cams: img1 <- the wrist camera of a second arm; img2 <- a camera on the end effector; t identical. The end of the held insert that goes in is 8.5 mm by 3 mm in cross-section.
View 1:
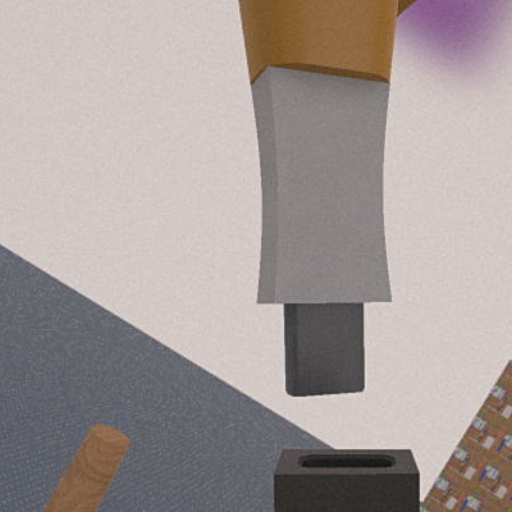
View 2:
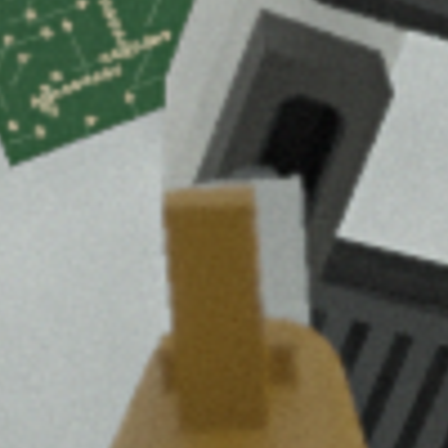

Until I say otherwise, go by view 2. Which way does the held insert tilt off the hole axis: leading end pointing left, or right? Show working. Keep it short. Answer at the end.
Leading end at (257, 229)
20 mm back along its center line: (251, 352)
If it were straight, that would be at (267, 353)
The difference has a component of 15.8 px left
At about 18.19 px/mm, that's 15.8 / 18.19 = 0.9 mm
Its tail end leans asin(0.9 / 20) = 3° that way, so its leading end points right
=> Right
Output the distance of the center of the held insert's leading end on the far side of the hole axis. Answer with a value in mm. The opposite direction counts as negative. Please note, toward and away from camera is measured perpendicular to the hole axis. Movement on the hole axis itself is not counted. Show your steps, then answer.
View 2: leading end at (257, 229), hole at (290, 171)
View 1: leading end at (325, 392), hole at (346, 460)
Let g be the gap along the axis, d the offset away from view 2's camera, and s the offset to the right in view 2
s ≈ -2.5 mm
In view 2 it looks 3.4 mm out along the axis: 0.32 g + 0.95 d + 0.03 s = 3.4
In view 1 it looks 7.2 mm out along the axis: 0.96 g - 0.13 d - 0.25 s = 7.2
Solving: g = 7.0 mm, d = 1.3 mm
=> 1.3
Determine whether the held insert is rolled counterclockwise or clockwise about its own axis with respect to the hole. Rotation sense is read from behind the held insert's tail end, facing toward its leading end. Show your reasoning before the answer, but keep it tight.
Across its leading end, its midline runs from (234, 230) to (279, 228)
Matched to the hole, that would run from (236, 222) to (278, 237)
So it's rolled about 24° counterclockwise
=> Counterclockwise
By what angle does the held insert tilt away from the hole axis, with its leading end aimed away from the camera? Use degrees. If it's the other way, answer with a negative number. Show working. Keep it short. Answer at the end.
Leading end at (257, 229)
20 mm back along its center line: (251, 352)
If it were straight, that would be at (267, 353)
The difference has a component of 2.4 px toward the camera
At about 16.73 px/mm, that's 2.4 / 16.73 = 0.1 mm
Its tail end leans asin(0.1 / 20) = 0° that way
=> 0
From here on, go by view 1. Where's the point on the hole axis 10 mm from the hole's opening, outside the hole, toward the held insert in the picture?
(346, 367)
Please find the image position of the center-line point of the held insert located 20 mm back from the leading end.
(322, 203)
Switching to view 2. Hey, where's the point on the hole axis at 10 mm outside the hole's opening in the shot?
(297, 222)
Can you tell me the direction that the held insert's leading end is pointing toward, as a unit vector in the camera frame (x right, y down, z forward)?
[0.03, -0.37, 0.93]
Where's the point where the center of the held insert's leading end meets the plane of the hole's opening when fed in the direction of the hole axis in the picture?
(254, 193)
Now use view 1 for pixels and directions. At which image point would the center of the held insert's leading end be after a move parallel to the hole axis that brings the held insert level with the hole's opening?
(326, 456)
